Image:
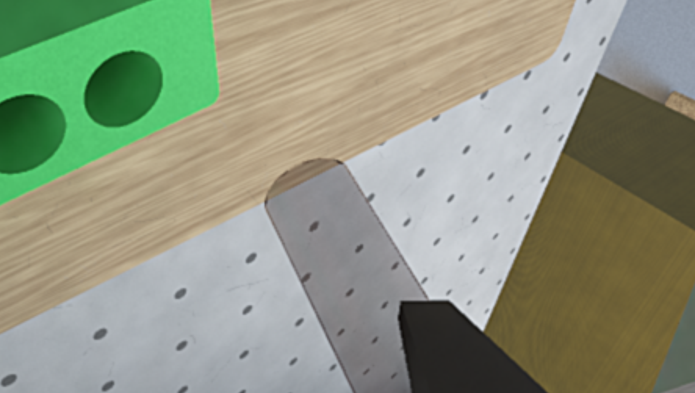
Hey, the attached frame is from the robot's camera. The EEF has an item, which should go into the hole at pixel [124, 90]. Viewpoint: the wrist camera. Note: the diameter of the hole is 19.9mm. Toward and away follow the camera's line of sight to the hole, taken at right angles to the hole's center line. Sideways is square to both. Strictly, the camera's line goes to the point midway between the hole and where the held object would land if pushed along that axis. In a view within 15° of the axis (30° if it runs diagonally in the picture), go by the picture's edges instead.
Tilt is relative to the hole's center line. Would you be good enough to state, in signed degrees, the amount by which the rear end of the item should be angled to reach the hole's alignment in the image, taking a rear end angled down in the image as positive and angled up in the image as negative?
-17°
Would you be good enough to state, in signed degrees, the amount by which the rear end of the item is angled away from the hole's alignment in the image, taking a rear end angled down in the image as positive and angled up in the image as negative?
+17°
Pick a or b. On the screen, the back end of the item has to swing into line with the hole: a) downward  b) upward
b
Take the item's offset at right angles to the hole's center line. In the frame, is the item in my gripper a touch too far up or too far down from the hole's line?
up
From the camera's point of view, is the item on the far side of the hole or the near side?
The far side
